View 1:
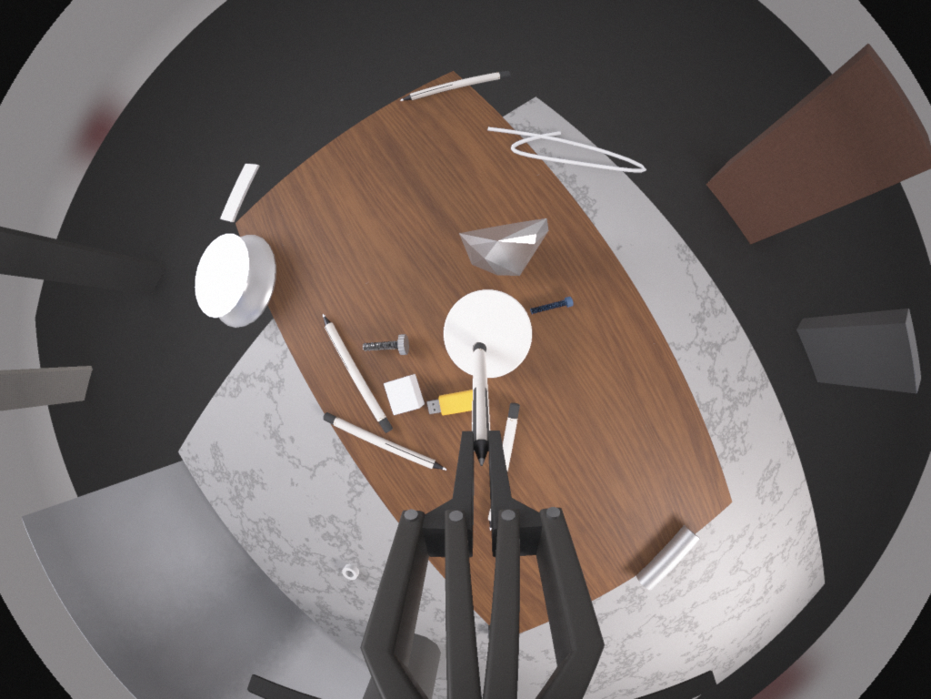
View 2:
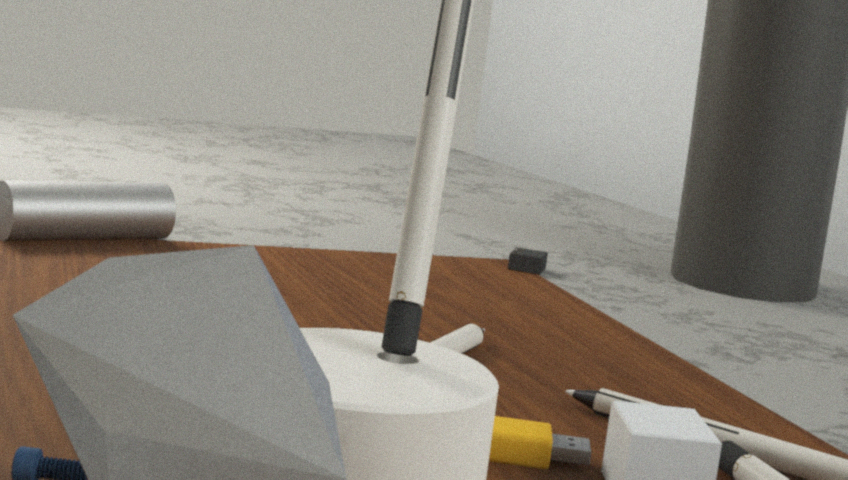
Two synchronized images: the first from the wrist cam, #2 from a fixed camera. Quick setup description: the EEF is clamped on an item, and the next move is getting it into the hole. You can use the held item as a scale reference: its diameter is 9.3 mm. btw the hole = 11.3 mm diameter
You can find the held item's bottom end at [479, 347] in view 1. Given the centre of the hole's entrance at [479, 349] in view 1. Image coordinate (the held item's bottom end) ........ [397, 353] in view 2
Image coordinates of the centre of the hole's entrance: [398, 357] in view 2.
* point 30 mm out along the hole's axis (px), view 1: [477, 349]
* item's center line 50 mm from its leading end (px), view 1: [480, 376]
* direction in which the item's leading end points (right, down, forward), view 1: [0.03, -0.39, 0.92]
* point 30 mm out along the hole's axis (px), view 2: [411, 247]
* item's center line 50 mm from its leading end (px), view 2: [428, 173]
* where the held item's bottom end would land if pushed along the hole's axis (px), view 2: [397, 358]
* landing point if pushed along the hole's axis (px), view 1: [479, 347]
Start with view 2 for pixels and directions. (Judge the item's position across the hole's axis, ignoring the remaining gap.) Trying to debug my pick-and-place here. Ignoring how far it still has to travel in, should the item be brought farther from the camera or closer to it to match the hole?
Farther
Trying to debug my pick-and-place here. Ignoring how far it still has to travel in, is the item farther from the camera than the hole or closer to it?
Closer
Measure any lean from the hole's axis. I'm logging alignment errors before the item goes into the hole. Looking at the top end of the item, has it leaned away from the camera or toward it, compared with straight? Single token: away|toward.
away
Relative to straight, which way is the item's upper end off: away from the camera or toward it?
Its upper end is off away from the camera.
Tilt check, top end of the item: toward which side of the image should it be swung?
Left
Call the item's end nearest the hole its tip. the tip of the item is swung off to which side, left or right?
left
